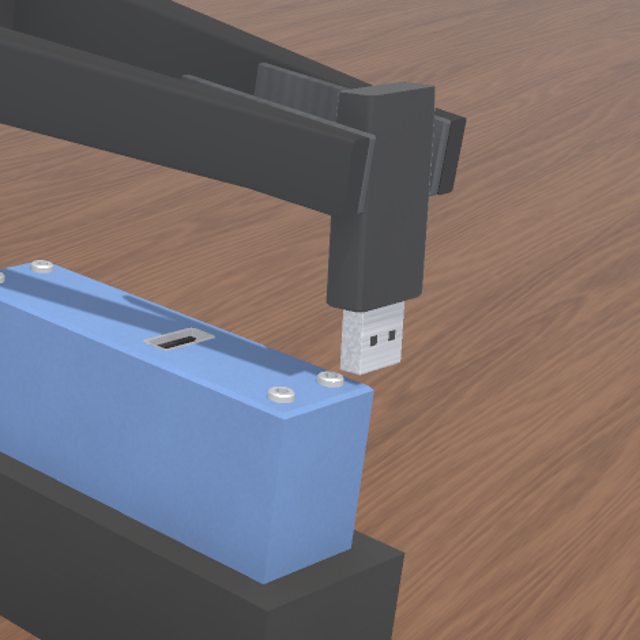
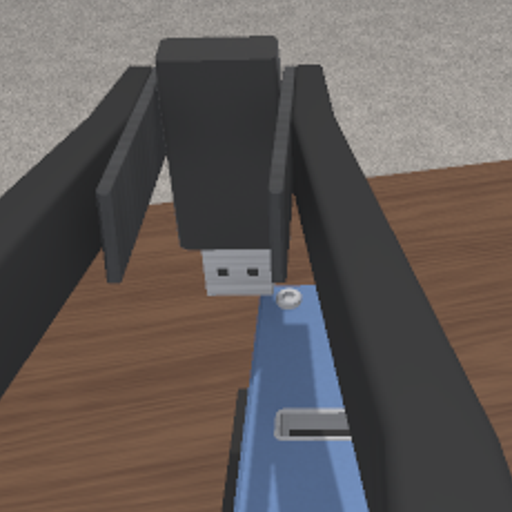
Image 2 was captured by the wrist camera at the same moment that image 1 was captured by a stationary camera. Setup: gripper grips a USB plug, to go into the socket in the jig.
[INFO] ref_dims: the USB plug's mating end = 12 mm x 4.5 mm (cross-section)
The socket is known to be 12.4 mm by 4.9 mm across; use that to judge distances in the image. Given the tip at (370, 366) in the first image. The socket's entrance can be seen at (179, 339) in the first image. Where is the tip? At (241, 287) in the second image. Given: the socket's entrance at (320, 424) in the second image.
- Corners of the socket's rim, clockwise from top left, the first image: (146, 341), (192, 329), (212, 336), (165, 349)
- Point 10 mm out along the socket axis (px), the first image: (184, 287)
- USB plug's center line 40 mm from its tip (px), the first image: (384, 141)
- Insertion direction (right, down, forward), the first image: [-0.06, 0.93, 0.37]
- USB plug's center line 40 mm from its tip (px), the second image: (222, 98)
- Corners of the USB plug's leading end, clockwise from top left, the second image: (209, 279), (275, 278), (273, 295), (207, 296)
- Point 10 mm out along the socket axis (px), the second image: (319, 373)
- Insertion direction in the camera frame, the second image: [0.02, 0.89, 0.46]
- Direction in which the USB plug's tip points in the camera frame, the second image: [0.03, 0.84, 0.55]
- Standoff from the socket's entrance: 2 mm
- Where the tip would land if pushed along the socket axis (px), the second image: (241, 295)
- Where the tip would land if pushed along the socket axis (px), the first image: (369, 376)
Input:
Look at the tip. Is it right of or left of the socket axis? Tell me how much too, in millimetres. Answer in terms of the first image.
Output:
Right, 34 mm
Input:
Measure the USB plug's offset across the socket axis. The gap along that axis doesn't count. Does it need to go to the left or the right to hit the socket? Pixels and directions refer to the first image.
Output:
left
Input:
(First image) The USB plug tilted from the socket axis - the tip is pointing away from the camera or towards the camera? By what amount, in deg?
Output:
Towards, 4°
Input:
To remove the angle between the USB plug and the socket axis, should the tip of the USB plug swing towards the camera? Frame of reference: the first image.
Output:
No
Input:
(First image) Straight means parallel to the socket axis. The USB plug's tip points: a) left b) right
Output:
b
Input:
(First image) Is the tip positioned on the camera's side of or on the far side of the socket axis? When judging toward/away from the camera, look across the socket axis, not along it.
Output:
Camera's side
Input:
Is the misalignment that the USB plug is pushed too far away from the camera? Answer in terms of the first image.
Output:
No
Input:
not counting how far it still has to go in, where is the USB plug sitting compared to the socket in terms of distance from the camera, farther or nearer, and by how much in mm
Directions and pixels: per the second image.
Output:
farther, 33 mm
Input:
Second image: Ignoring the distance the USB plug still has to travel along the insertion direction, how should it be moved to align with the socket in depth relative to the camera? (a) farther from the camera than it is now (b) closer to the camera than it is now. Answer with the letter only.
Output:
b
